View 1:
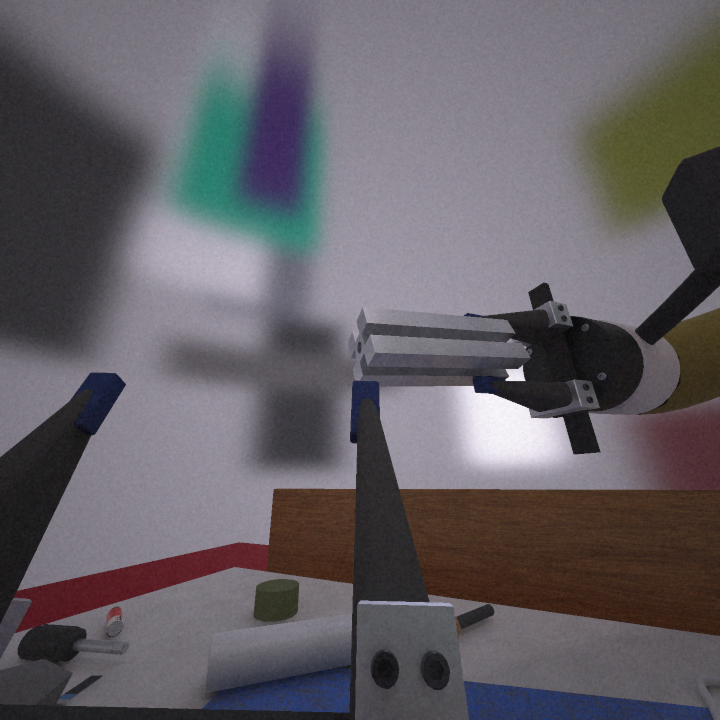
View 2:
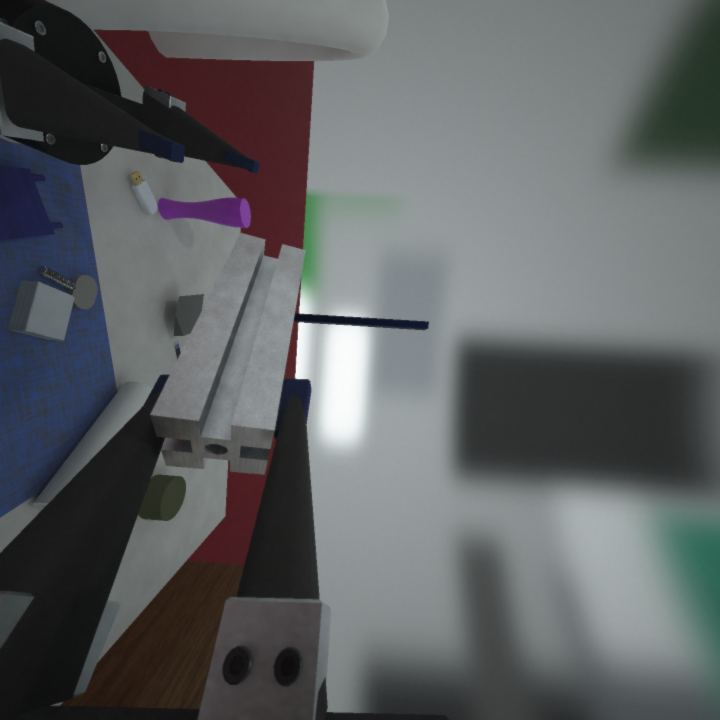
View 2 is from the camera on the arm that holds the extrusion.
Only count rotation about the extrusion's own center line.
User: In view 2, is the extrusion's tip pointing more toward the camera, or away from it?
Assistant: away
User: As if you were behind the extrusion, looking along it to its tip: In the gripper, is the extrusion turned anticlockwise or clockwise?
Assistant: clockwise
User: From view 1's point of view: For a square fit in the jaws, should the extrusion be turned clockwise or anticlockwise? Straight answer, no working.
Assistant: clockwise
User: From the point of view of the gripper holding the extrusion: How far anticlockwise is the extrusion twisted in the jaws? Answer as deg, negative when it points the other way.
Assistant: -16
